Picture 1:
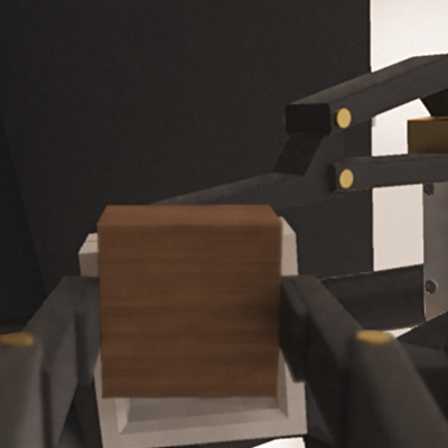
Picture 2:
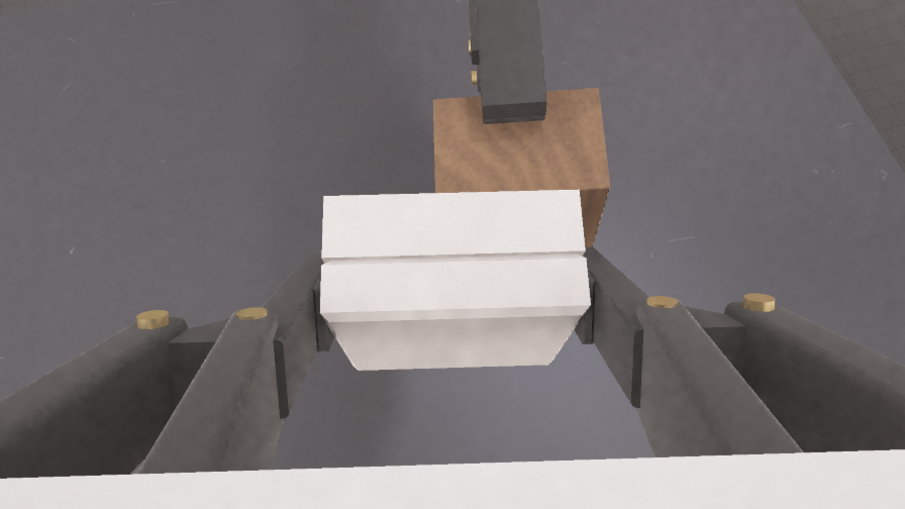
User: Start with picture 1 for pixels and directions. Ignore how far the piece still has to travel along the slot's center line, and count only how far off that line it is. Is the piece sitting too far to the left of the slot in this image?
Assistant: Yes
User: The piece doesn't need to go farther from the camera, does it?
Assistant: Yes, it does.
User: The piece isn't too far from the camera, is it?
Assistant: No, it isn't.
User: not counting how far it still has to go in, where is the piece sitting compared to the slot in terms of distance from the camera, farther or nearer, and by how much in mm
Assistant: nearer, 15.7 mm
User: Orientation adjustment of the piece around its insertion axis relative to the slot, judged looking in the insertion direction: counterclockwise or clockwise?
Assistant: counterclockwise
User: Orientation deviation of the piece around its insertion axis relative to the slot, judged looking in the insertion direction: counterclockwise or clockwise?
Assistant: clockwise
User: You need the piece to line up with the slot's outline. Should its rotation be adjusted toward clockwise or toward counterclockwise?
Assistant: It should be adjusted toward counterclockwise.
